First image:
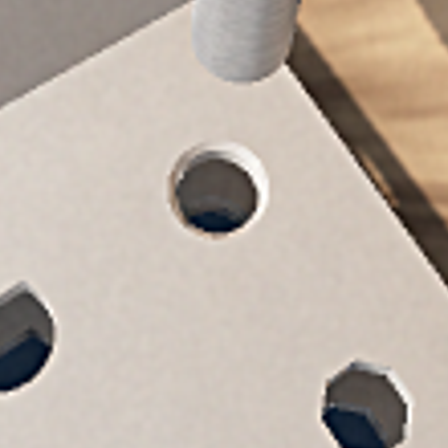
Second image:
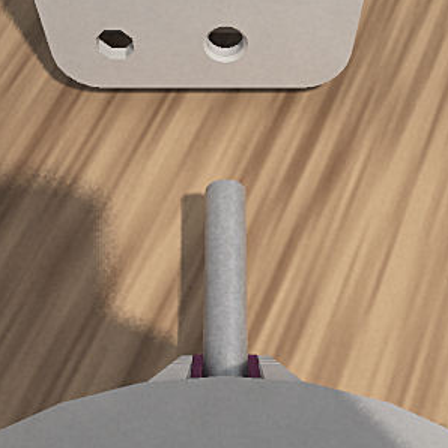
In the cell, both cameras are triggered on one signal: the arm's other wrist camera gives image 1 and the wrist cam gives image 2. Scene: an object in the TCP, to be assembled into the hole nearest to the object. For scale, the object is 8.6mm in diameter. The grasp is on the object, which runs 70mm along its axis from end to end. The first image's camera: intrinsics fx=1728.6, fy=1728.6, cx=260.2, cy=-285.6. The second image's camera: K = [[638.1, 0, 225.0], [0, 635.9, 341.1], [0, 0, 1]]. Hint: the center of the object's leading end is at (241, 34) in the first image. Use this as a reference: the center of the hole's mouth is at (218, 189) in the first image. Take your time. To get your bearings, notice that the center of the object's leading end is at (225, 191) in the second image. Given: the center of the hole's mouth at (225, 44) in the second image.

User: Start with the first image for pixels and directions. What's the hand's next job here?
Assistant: It's lined up and straight, so push it straight in.
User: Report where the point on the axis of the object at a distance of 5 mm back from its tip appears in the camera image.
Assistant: (245, 11)
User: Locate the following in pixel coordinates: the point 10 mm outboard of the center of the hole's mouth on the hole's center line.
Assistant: (223, 157)
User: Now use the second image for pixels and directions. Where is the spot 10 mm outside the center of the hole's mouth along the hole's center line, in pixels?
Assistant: (225, 77)
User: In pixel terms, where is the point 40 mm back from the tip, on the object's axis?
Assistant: (225, 368)
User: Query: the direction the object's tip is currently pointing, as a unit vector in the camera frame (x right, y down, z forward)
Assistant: [0.00, -0.93, 0.37]
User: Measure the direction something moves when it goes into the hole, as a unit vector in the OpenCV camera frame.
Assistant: [0.00, -0.93, 0.37]
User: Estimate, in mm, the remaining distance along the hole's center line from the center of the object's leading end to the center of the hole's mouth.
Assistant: 41.5 mm
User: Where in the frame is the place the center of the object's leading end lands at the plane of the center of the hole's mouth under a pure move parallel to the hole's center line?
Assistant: (225, 44)
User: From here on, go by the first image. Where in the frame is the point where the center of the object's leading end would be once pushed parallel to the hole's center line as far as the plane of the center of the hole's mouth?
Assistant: (218, 189)
